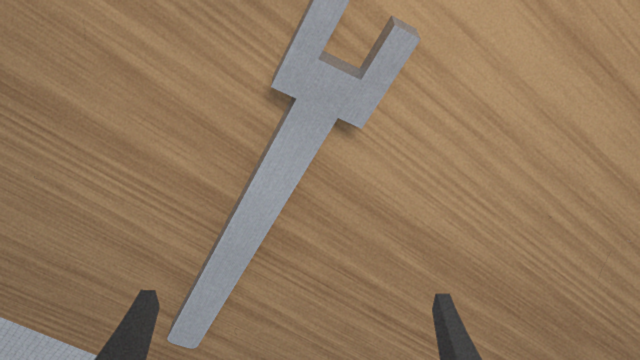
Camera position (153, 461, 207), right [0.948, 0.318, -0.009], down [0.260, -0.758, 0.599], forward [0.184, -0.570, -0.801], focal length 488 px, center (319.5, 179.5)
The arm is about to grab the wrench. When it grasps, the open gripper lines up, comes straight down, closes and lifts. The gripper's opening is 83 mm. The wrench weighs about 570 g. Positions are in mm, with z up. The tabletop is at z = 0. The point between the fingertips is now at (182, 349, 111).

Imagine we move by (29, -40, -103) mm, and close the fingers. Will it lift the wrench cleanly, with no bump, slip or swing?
No.

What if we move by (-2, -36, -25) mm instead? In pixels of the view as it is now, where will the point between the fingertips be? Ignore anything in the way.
(267, 304)

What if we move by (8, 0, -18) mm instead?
(322, 261)

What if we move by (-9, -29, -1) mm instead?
(245, 345)

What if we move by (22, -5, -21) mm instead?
(354, 271)

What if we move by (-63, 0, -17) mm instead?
(98, 209)
